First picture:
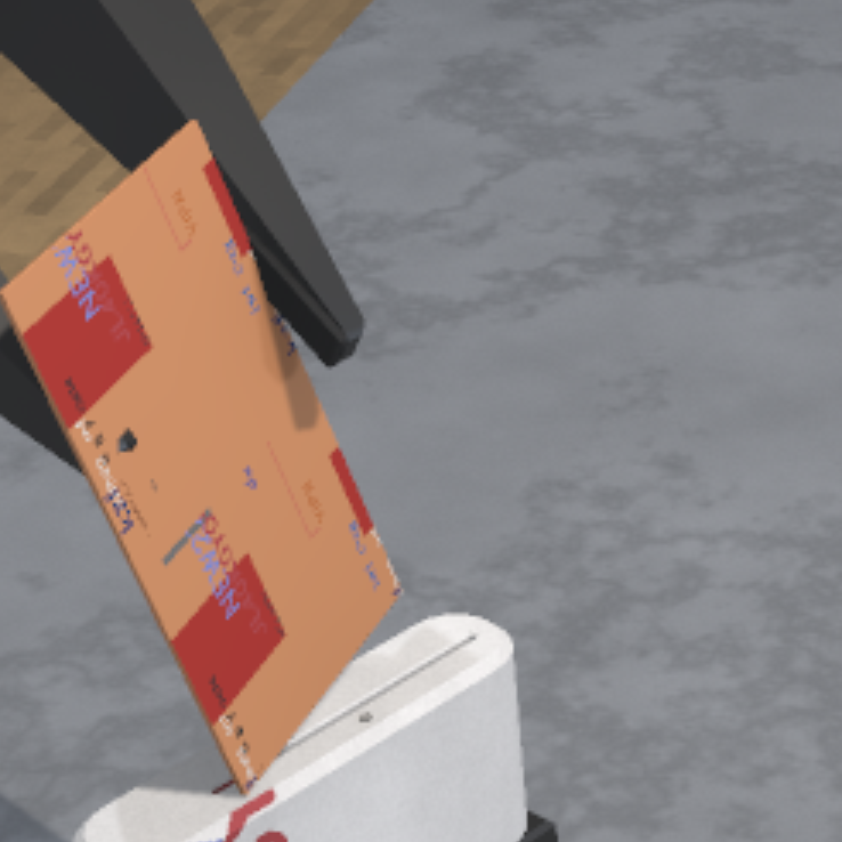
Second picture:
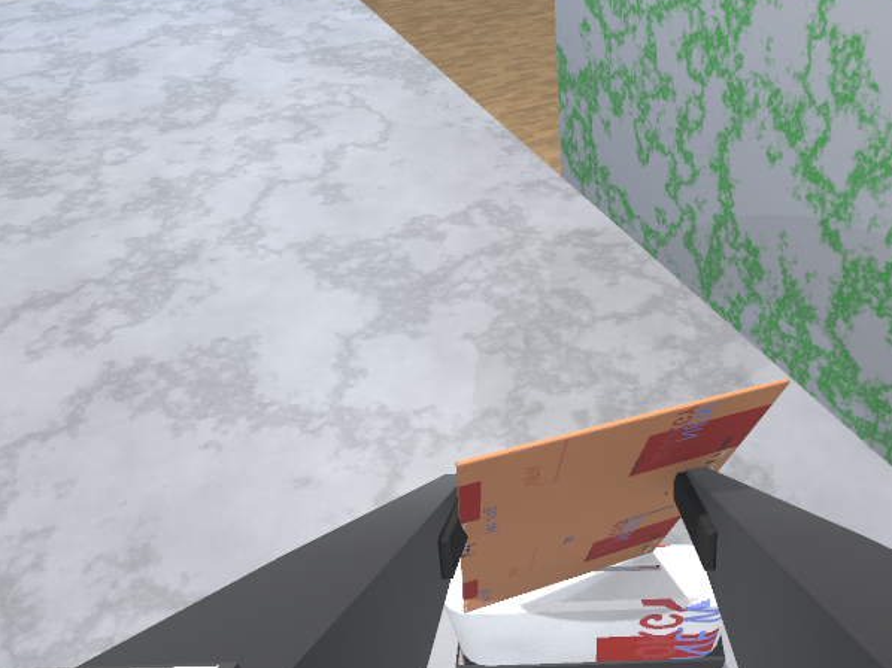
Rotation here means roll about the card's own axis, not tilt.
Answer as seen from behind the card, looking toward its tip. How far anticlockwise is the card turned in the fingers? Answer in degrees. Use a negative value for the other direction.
19
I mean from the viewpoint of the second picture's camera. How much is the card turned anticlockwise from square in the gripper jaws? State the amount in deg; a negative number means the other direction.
19
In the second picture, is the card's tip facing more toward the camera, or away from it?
away
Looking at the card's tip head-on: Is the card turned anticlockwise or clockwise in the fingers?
clockwise
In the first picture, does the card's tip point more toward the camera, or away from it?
away
